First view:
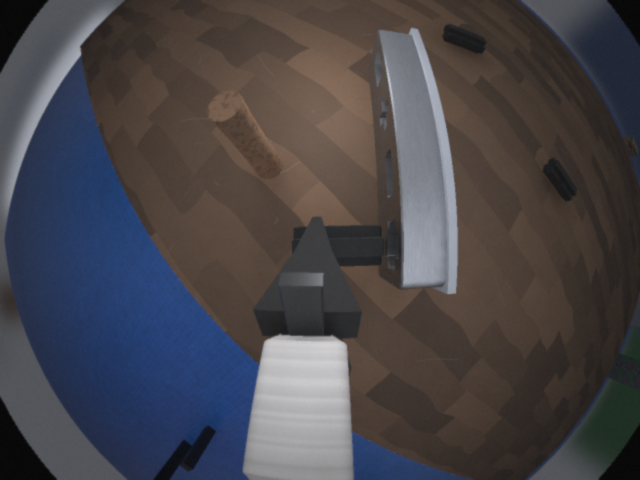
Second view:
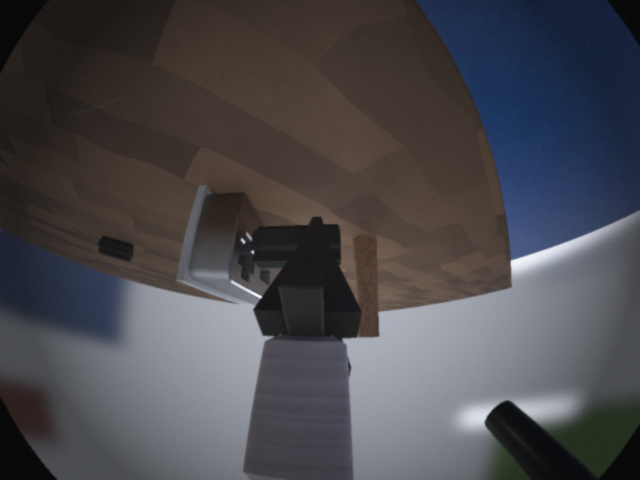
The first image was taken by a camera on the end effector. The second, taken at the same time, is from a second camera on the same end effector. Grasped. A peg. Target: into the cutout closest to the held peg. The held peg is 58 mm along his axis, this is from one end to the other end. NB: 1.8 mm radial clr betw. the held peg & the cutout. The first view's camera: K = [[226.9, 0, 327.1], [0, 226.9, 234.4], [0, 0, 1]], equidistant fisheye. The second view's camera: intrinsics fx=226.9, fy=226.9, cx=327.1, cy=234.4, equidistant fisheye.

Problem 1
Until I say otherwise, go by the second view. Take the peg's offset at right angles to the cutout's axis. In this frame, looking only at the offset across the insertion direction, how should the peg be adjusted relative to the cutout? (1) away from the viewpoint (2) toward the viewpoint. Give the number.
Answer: 2

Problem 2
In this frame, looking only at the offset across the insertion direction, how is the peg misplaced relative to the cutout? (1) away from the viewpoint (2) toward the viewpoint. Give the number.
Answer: 1

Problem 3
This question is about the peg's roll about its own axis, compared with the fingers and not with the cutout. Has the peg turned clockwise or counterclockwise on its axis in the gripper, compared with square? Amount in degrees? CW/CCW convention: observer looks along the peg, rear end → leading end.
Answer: Counterclockwise, 27 degrees

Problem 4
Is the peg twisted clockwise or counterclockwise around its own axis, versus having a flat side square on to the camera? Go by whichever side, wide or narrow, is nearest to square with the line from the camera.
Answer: Clockwise

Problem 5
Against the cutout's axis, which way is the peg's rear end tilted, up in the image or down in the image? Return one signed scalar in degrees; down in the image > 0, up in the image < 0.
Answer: -2

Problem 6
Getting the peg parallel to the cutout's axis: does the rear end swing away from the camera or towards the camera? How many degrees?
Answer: Away, 1 degree

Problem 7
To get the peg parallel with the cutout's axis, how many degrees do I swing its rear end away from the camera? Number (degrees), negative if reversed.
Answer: 1

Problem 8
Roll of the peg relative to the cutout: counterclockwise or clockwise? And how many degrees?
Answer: Clockwise, 7 degrees

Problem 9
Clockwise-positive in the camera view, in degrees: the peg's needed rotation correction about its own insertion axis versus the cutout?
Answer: -7°

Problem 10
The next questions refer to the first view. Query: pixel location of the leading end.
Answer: (380, 244)

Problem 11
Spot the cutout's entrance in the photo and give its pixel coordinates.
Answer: (391, 244)

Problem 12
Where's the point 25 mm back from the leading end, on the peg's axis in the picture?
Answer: (343, 245)

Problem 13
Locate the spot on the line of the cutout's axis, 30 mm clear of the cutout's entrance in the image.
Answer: (345, 244)

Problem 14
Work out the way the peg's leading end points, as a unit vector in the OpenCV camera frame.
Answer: [1.00, -0.02, -0.02]

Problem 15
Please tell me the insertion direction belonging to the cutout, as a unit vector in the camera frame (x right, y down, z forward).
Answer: [1.00, 0.00, 0.00]

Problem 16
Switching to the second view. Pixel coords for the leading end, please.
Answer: (256, 247)

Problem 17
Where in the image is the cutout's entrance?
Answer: (247, 258)

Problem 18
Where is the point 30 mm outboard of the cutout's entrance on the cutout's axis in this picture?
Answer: (290, 258)

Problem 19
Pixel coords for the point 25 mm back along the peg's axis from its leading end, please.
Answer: (291, 246)

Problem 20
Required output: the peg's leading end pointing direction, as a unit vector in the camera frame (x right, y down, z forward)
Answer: [-1.00, 0.03, 0.01]

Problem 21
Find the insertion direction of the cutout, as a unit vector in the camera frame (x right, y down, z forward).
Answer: [-1.00, 0.00, 0.00]

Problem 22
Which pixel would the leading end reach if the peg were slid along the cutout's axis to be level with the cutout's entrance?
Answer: (249, 247)

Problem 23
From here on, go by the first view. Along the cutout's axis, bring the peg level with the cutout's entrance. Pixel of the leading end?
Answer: (388, 244)
